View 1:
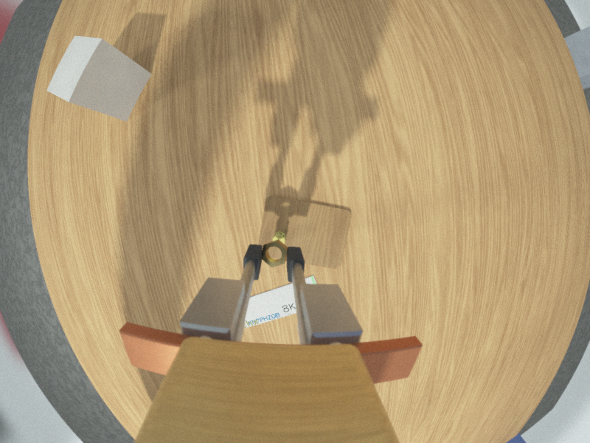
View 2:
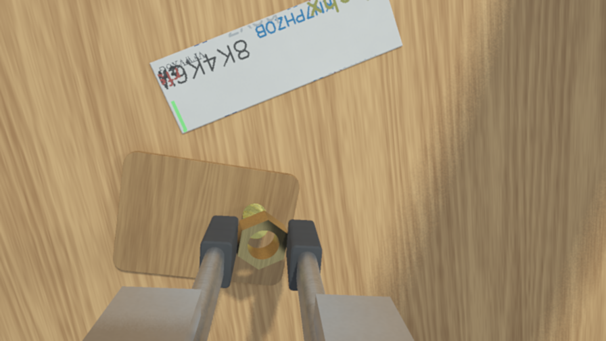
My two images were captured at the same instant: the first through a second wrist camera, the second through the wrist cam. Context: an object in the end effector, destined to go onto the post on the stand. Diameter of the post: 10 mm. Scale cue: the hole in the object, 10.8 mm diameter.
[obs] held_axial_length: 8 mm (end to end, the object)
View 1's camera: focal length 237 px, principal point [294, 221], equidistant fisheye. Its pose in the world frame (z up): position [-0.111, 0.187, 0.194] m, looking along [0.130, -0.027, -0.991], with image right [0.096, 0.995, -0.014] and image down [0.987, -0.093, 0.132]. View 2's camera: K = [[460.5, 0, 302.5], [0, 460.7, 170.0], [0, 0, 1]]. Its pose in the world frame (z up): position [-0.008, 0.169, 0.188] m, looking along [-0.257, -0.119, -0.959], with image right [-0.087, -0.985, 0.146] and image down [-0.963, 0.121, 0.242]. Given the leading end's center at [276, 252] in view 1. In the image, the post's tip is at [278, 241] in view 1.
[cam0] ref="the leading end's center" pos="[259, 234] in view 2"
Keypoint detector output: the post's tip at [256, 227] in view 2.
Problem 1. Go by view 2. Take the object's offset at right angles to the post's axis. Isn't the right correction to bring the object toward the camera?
No
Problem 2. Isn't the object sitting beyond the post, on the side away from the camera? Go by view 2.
No
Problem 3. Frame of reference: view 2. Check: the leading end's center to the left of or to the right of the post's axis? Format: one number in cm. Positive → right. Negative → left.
0.09
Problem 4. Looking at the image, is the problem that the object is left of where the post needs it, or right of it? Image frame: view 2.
It's right of it.
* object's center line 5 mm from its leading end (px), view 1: [274, 253]
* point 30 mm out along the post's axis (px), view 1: [274, 251]
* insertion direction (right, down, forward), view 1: [0.01, -0.13, 0.99]
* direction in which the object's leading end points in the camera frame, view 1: [0.11, -0.06, 0.99]
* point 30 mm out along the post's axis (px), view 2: [260, 260]
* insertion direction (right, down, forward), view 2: [-0.15, -0.24, 0.96]
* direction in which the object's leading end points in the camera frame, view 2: [-0.24, -0.30, 0.92]
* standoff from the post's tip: 1.70 cm
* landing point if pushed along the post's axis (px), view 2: [257, 217]
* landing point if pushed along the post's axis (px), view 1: [278, 246]
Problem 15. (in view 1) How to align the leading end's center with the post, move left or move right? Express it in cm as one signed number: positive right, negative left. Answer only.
0.05
